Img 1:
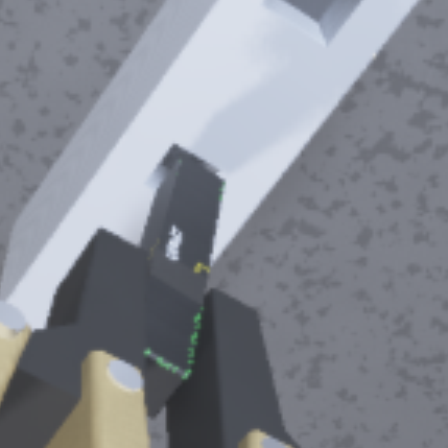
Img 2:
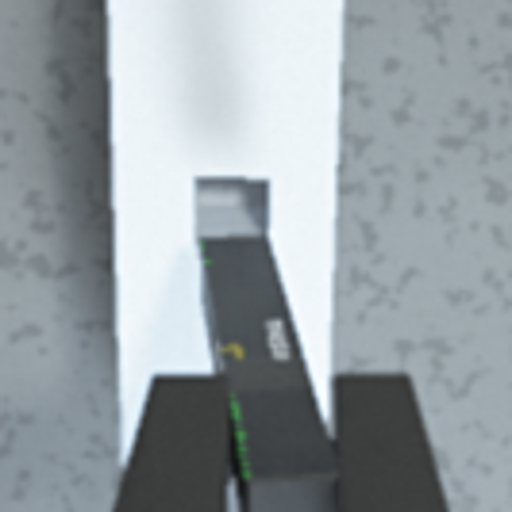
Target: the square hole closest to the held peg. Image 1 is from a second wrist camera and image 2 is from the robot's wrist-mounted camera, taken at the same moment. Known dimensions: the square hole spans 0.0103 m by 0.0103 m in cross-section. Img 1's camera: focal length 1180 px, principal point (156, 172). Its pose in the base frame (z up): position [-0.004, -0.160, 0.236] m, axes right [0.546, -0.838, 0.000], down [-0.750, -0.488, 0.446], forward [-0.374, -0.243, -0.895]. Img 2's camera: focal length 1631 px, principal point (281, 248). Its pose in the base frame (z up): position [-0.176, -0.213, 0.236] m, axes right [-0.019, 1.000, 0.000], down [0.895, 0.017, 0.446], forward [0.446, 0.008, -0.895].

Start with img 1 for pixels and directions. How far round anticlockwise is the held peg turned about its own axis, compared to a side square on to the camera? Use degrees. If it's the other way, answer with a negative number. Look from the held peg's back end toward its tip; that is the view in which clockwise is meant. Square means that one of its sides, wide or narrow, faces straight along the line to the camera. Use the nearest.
-21
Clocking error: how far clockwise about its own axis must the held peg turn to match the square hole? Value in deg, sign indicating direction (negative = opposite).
1
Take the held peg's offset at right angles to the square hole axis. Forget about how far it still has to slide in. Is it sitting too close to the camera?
Yes
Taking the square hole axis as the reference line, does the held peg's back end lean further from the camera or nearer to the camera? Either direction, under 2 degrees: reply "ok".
ok
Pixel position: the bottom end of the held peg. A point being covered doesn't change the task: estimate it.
(190, 184)
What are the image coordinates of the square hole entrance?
(181, 177)
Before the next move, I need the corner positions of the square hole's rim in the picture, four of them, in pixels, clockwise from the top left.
(173, 142), (220, 169), (189, 211), (143, 184)
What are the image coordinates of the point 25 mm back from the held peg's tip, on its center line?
(173, 253)
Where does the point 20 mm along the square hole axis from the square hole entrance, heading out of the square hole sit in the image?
(183, 230)
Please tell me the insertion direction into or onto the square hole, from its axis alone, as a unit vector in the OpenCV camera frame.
[0.00, -0.45, 0.90]
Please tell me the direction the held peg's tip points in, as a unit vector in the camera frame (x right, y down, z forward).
[0.13, -0.43, 0.89]
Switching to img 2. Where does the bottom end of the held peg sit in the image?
(234, 266)
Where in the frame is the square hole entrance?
(231, 211)
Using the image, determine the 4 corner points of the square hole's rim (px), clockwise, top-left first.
(192, 175), (271, 177), (270, 246), (193, 245)
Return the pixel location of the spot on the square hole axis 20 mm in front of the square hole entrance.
(227, 281)
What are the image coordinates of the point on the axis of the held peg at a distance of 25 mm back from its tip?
(255, 354)
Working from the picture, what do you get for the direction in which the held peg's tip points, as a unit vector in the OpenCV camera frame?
[-0.12, -0.39, 0.91]
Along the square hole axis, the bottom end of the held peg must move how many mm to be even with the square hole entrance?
9.3 mm
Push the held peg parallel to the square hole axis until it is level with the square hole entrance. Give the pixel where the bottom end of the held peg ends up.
(236, 234)
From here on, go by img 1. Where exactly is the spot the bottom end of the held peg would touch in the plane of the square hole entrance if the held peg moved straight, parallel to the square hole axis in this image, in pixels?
(189, 161)
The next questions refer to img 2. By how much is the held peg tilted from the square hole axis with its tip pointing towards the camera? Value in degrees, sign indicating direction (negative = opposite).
-4
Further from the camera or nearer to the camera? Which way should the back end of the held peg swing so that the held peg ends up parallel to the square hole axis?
further
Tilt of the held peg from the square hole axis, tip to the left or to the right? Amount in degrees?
left, 7 degrees
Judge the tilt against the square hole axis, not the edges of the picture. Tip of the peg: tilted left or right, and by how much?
Left by 7°
